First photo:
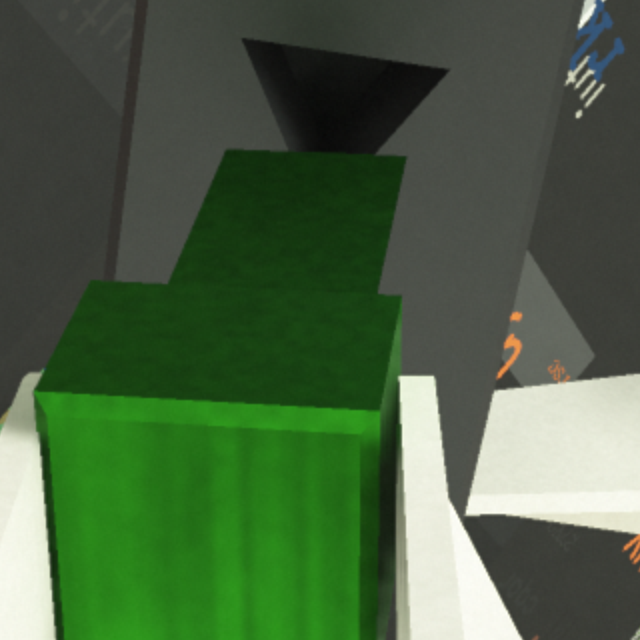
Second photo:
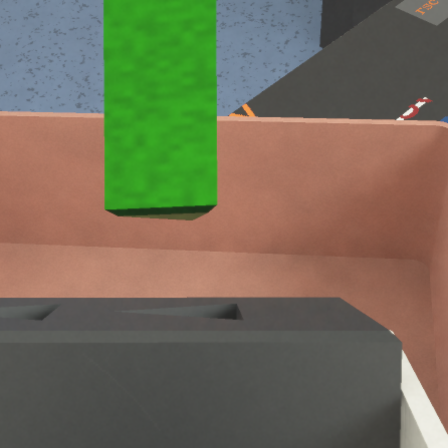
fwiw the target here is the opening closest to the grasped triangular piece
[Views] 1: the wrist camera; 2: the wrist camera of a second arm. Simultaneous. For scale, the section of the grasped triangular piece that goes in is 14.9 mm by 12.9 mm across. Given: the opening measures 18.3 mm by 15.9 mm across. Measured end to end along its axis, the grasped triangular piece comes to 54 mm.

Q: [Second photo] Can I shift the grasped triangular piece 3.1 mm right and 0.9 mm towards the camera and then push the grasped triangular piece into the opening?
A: Not yet. Swing the grasped triangular piece's rear end 6 degrees towards the camera, pivoting on its tip. Turn it 9 degrees clockwise, as seen from its rear end. Then make that move, and slide it straight in.
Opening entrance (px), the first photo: [336, 110]
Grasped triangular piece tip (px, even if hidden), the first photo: [317, 196]
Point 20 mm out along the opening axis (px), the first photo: [333, 204]
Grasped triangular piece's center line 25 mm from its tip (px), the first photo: [275, 334]
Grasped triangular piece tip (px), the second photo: [172, 216]
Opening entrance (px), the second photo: [197, 311]
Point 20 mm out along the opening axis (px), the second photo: [197, 151]
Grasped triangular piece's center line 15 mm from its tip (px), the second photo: [172, 97]
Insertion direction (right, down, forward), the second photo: [0.01, 0.99, 0.11]
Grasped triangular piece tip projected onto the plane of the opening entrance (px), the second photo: [173, 310]
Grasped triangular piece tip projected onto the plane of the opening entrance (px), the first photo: [320, 141]

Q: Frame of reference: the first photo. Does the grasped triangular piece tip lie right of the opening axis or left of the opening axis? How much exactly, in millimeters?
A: 1.3 mm left

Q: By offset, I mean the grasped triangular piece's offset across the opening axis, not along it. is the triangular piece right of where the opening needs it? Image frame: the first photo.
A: no

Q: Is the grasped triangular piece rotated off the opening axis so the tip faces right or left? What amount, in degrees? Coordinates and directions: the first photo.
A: 6 degrees right
